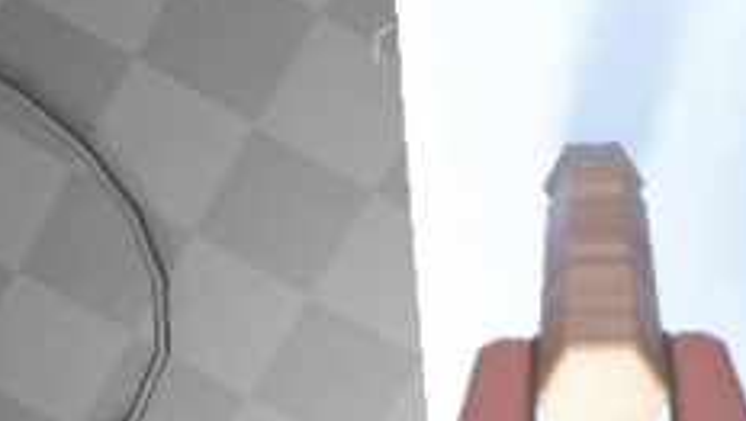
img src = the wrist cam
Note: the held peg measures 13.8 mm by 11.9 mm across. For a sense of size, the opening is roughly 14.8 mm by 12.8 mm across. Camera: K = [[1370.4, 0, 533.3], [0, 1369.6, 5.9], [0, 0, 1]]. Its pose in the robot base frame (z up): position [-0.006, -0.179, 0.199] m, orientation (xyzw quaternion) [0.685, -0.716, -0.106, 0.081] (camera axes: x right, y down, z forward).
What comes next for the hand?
It's lined up and straight, so push it straight in.

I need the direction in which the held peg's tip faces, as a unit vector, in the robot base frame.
[0.00, 0.00, -1.00]

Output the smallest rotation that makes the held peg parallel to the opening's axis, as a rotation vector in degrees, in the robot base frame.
[0, 0, 0]

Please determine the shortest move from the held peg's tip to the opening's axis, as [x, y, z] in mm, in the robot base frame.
[0.1, 0.2, 0.0]

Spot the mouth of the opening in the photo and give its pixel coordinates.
[593, 185]

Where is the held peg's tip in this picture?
[596, 203]

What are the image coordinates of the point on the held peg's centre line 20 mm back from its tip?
[598, 270]

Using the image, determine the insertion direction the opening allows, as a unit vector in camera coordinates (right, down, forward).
[0.03, -0.26, 0.96]

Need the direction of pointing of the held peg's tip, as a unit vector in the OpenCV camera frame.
[0.03, -0.26, 0.96]

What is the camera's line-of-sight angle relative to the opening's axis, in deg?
23°

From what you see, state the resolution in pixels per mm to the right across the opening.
7.1

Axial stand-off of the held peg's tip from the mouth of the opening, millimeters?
6.1 mm

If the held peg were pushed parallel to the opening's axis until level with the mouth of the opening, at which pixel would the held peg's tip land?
[595, 186]

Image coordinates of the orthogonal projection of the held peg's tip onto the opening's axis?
[594, 203]

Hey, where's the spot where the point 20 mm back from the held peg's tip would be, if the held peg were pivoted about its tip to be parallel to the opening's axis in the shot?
[598, 269]
